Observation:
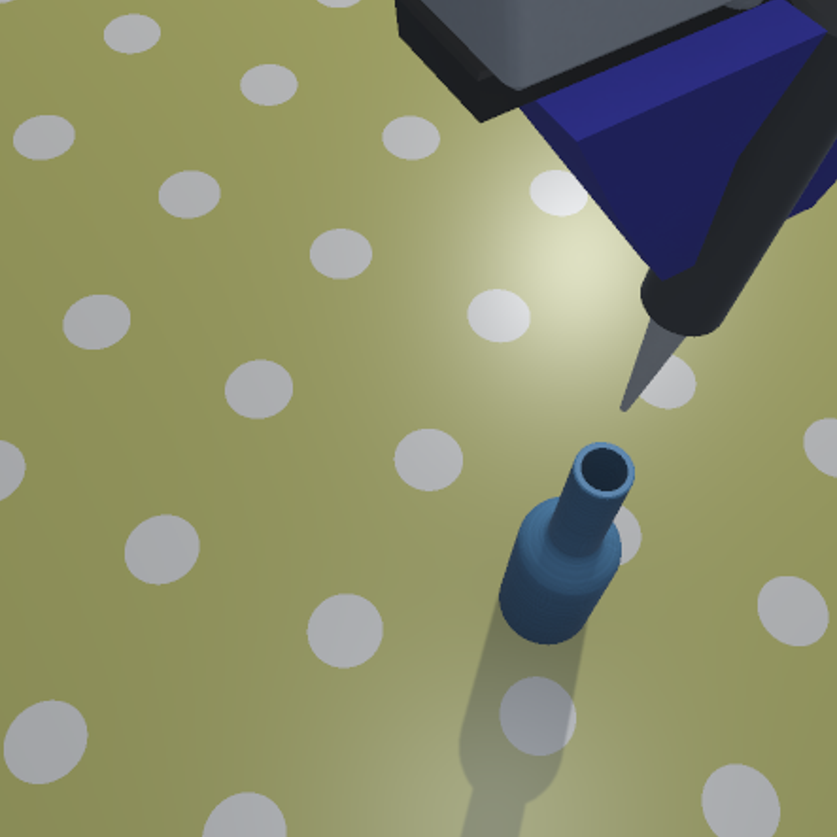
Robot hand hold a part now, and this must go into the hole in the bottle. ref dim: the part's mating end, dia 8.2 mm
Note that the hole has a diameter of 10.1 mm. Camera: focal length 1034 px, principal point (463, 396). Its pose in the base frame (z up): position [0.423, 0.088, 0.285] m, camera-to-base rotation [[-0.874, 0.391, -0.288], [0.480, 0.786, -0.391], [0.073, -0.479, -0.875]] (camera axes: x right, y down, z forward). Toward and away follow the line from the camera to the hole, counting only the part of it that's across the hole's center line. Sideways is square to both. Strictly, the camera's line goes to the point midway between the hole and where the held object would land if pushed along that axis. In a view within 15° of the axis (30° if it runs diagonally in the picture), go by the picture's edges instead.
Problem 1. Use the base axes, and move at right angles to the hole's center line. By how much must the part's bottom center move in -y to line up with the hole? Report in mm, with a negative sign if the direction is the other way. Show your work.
Move right ≈ 1.5 mm, along [-0.59, 0.81, 0.00]
Move away from the camera ≈ -3.2 mm, along [-0.81, -0.59, 0.00]
y: 1.5 × 0.81 + -3.2 × -0.59 = 3.1 mm
So: -3.1

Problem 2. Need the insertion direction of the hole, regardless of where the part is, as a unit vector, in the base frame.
[0.00, 0.00, -1.00]

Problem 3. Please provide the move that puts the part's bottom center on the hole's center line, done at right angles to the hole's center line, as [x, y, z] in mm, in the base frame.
[1.7, 3.1, 0.0]

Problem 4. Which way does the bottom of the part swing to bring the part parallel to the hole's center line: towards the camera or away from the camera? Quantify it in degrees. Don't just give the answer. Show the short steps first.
If it were straight, the part would be seen about 31° from end-on
It's seen about 36° from end-on
Its top leans 36 - 31 = 5° away from the camera, so its bottom points towards the camera
So: 5° away

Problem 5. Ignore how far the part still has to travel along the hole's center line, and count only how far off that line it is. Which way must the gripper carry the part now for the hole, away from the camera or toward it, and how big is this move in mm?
Toward the camera, 3.2 mm.

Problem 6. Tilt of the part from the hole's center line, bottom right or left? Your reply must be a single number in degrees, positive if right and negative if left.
-3

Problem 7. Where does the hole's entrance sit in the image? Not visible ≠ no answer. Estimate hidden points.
(604, 469)

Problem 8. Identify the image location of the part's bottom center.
(623, 408)

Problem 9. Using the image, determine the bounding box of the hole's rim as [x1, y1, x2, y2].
[580, 448, 628, 491]

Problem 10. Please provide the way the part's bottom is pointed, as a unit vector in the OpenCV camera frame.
[-0.15, 0.52, 0.84]

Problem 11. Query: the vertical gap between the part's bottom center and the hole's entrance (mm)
20.8

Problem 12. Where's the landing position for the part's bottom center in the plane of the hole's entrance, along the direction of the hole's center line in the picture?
(603, 454)

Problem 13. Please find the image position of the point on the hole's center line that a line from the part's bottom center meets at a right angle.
(625, 424)

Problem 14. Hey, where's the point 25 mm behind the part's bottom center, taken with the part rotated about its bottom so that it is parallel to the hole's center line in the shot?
(653, 341)
